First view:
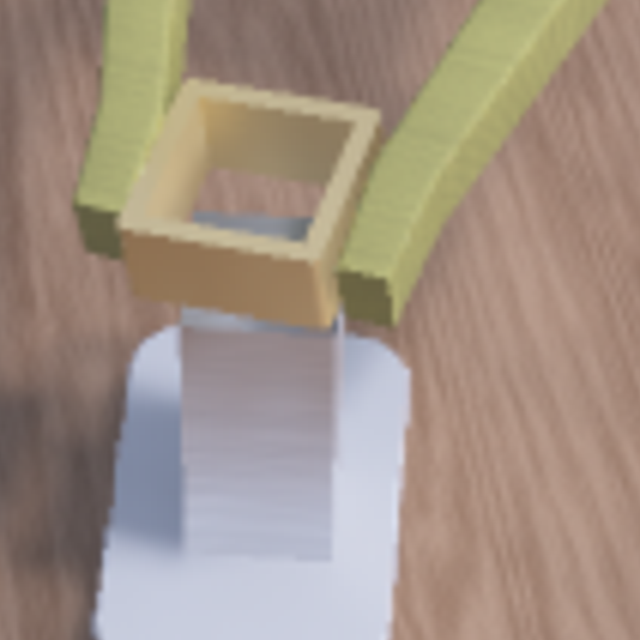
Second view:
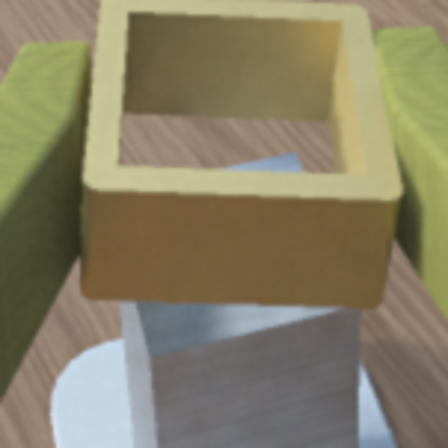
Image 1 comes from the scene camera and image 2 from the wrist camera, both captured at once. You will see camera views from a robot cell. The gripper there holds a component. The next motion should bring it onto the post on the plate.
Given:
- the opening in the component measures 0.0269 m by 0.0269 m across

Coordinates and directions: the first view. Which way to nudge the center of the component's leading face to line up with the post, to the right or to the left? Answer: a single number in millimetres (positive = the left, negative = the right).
-0.4
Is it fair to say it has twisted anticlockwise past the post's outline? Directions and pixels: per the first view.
No
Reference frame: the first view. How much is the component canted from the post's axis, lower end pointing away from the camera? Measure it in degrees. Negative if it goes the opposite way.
0
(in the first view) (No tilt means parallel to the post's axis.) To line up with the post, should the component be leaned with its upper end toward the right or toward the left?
Its upper end should be leaned toward the right.
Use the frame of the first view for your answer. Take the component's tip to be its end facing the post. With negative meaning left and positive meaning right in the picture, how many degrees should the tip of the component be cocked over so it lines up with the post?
-6°
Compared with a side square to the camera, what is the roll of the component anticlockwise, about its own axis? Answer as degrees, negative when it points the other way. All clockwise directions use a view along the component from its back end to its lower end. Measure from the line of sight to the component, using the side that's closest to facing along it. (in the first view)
-25
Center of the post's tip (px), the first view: [264, 273]
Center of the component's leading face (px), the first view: [261, 238]
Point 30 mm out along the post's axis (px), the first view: [264, 145]
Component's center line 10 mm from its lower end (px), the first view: [254, 196]
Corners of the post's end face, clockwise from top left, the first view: [193, 211], [347, 220], [336, 336], [178, 326]
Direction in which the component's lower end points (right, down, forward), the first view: [0.10, 0.63, 0.77]
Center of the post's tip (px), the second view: [228, 246]
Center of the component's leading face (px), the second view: [228, 193]
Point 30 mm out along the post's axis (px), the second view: [220, 60]
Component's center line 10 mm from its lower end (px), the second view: [234, 130]
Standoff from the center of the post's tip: 8.6 mm
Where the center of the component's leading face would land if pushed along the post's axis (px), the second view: [230, 243]
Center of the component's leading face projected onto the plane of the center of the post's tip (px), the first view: [261, 274]
